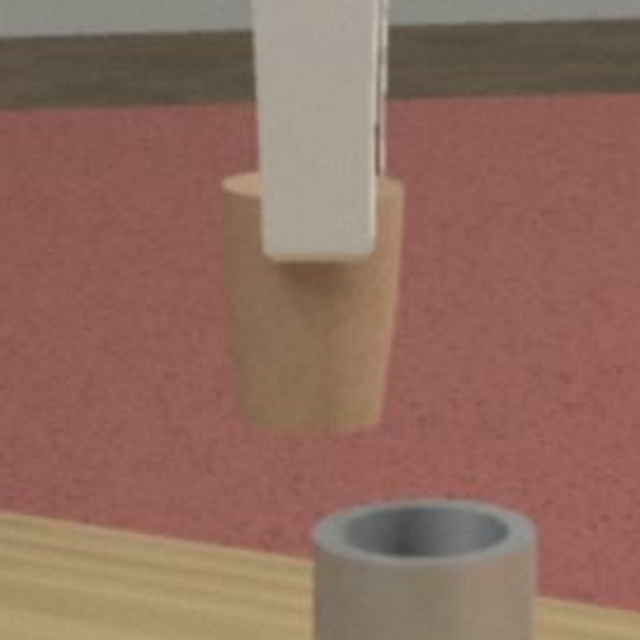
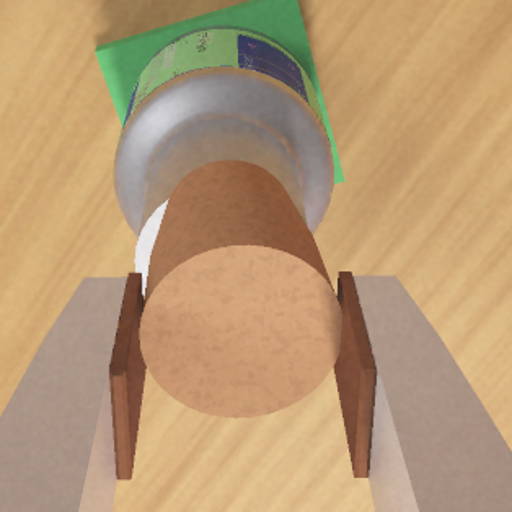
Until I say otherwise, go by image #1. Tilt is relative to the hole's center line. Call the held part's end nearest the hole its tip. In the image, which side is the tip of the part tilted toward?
Left

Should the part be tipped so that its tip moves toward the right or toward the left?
Its tip should move toward the right.

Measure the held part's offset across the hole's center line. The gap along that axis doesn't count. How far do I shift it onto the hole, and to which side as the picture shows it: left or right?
14.4 mm to the right

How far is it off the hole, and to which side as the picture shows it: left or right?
14.4 mm to the left

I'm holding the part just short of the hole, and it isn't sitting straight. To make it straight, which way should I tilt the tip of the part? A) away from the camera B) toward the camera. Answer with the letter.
A

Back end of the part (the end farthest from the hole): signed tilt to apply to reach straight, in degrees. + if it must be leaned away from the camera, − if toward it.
-2°
